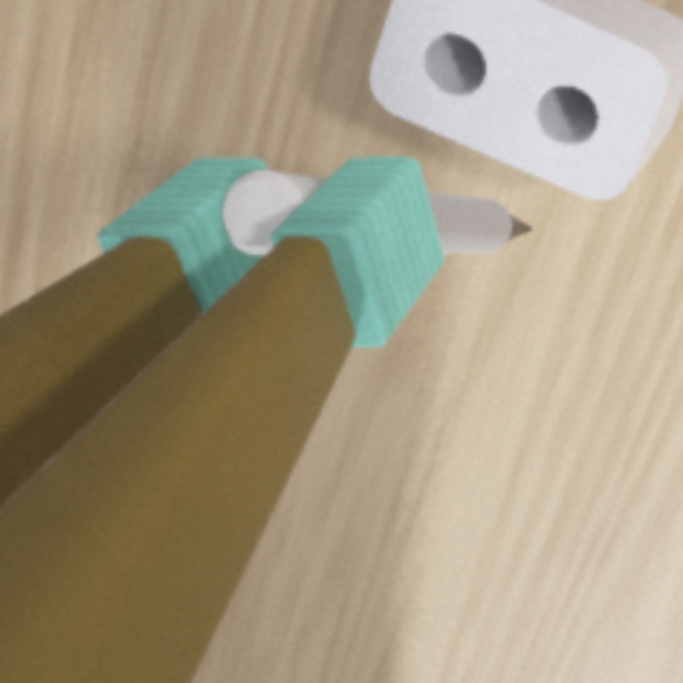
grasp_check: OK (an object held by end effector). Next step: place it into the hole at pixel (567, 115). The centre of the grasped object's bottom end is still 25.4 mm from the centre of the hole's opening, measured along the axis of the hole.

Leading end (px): (529, 228)
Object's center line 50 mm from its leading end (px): (410, 221)
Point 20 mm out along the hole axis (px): (536, 140)
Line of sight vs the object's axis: 20°
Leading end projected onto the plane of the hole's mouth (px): (568, 188)
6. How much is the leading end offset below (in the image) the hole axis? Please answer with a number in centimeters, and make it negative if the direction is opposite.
1.74
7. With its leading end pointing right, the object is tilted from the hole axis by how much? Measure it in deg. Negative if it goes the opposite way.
0
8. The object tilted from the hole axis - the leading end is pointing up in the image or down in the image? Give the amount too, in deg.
Down, 23°
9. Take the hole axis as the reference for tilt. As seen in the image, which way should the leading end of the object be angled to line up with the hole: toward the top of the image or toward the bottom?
top
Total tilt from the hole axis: 23°
